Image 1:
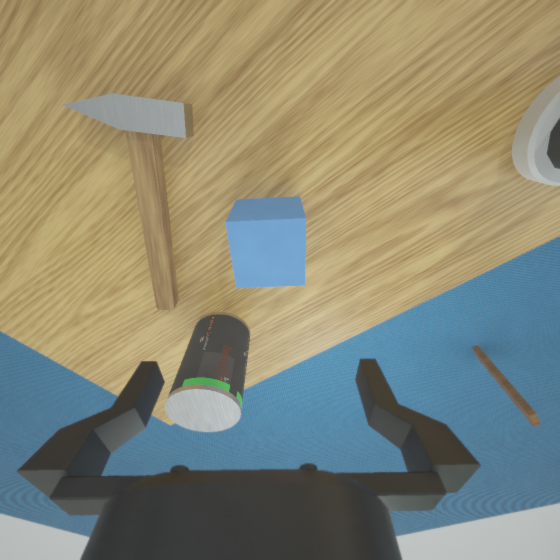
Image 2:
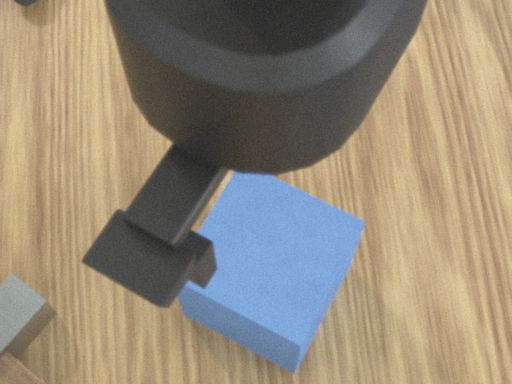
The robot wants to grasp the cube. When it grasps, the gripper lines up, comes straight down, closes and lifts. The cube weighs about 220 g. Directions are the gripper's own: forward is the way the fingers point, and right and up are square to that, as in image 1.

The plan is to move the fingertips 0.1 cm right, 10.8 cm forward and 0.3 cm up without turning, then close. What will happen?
The fingers miss it, and close on air.

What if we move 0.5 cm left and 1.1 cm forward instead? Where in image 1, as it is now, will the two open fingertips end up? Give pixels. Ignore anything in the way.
(158, 354) and (341, 352)

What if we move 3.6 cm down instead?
(178, 416) and (347, 414)

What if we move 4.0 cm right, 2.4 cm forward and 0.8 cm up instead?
(249, 322) and (422, 320)

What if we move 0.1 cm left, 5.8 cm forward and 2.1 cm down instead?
(198, 322) and (329, 320)

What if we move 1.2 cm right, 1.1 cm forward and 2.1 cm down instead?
(199, 380) and (367, 378)

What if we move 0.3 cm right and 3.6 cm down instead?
(184, 414) and (353, 412)

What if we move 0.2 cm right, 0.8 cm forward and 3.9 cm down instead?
(186, 404) and (347, 402)

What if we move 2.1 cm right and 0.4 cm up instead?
(204, 365) and (404, 363)
